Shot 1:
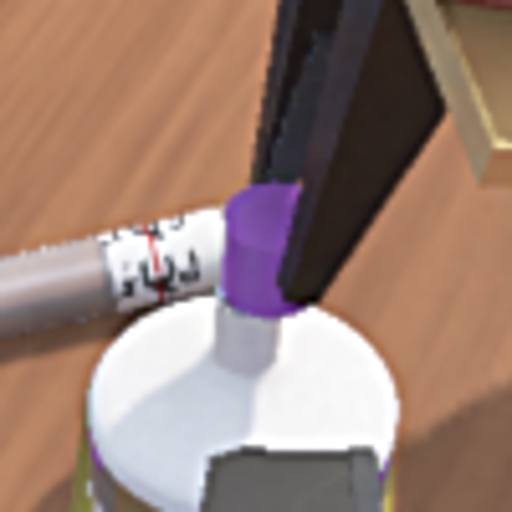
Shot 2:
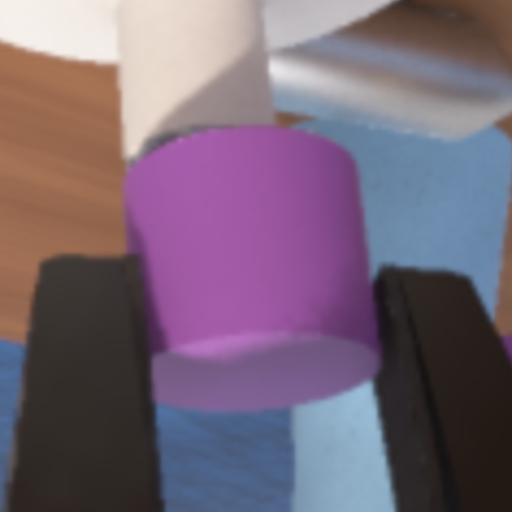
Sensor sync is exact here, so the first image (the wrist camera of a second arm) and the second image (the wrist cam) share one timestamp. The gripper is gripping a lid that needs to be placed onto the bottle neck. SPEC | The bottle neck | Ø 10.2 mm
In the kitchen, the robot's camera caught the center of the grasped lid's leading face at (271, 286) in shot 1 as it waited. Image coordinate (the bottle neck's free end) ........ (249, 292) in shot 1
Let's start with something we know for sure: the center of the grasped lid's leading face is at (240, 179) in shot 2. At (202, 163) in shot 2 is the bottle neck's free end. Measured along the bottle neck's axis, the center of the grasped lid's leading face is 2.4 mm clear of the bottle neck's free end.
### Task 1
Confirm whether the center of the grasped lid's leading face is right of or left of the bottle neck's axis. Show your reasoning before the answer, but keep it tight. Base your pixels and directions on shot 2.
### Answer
Leading end at (240, 179), bottle neck at (202, 163)
Gap along the axis ≈ 2.4 mm
Pushed straight on, it lands at (237, 145)
Its miss has a component of 36.4 px right
Scale that way ≈ 15.43 px/mm
Offset = 36.4 / 15.43 = 2.4 mm
Answer: right

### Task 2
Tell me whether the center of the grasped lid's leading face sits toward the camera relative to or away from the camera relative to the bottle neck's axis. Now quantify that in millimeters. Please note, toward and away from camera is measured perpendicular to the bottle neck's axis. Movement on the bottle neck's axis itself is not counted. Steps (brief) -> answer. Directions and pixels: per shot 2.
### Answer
Shot 2: leading end at (240, 179), bottle neck at (202, 163)
Shot 1: leading end at (271, 286), bottle neck at (249, 292)
Let g be the gap along the axis, d the offset away from shot 2's camera, and s the offset to the right in shot 2
s ≈ 2.4 mm
In shot 2 it looks 1.1 mm out along the axis: 0.89 g + 0.45 d - 0.01 s = 1.1
In shot 1 it looks 3.1 mm across the axis (right is positive): -0.87 d + 0.49 s = 3.1
Solving: g = 2.4 mm, d = -2.2 mm
Answer: 2.2 mm toward

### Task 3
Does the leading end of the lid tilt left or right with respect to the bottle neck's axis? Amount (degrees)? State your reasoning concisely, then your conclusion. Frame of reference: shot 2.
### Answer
Leading end at (240, 179)
10 mm back along its center line: (252, 328)
If it were straight, that would be at (252, 328)
The difference has a component of 0.0 px right
At about 16.49 px/mm, that's 0.0 / 16.49 = 0.0 mm
Its back end leans asin(0.0 / 10) = 0° that way
Answer: 0 deg

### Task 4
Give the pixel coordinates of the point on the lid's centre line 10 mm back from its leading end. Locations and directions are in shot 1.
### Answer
(275, 233)

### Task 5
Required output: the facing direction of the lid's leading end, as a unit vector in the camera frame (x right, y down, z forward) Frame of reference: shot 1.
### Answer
[0.05, 0.67, 0.74]

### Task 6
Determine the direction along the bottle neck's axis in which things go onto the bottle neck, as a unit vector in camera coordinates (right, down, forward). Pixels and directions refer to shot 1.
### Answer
[0.05, 0.67, 0.74]

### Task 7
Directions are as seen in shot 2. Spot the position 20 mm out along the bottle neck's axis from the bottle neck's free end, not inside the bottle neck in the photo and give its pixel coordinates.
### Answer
(221, 461)

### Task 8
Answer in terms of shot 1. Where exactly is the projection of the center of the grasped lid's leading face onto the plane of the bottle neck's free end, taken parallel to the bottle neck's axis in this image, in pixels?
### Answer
(270, 298)

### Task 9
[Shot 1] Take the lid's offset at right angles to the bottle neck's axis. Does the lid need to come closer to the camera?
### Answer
No.

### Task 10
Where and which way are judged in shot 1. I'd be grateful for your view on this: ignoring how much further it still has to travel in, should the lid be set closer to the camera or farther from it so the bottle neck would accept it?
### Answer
farther

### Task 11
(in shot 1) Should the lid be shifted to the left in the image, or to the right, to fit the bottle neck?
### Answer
It should be shifted to the left.
